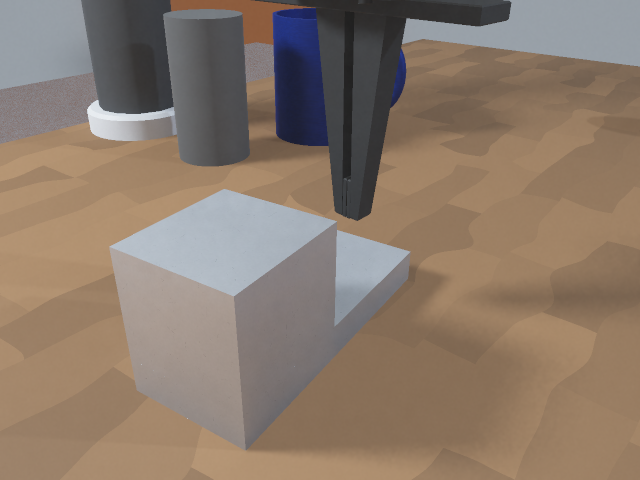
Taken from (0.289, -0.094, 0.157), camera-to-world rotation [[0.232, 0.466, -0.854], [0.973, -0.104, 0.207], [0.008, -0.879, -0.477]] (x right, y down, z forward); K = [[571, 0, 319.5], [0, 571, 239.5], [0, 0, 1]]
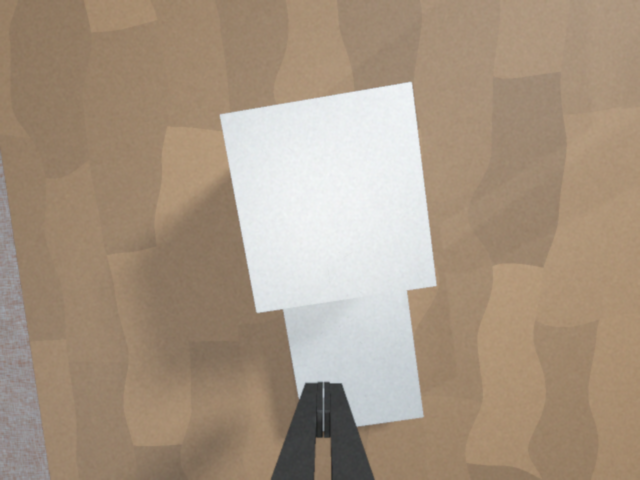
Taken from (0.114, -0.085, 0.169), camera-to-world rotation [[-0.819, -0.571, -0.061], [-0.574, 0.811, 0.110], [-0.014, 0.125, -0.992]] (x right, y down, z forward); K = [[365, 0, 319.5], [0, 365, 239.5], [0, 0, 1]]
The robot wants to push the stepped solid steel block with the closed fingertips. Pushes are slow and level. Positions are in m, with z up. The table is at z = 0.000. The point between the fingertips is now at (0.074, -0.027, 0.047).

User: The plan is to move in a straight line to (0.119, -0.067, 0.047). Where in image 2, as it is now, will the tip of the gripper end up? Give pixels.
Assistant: (281, 226)

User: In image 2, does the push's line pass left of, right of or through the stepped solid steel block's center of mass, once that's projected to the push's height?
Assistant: Left of it

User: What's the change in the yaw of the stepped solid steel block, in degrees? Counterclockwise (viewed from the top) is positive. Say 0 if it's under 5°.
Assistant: -16

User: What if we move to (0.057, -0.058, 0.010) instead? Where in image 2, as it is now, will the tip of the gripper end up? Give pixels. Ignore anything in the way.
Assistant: (395, 315)

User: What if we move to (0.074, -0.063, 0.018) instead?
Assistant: (372, 291)
